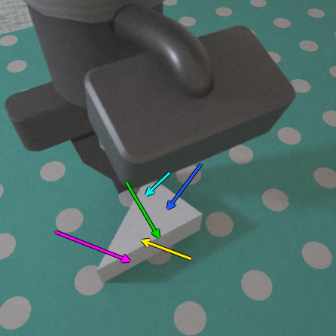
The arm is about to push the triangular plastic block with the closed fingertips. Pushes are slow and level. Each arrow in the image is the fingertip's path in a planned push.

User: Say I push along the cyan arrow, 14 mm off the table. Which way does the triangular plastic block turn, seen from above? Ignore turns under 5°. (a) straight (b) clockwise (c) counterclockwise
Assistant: c
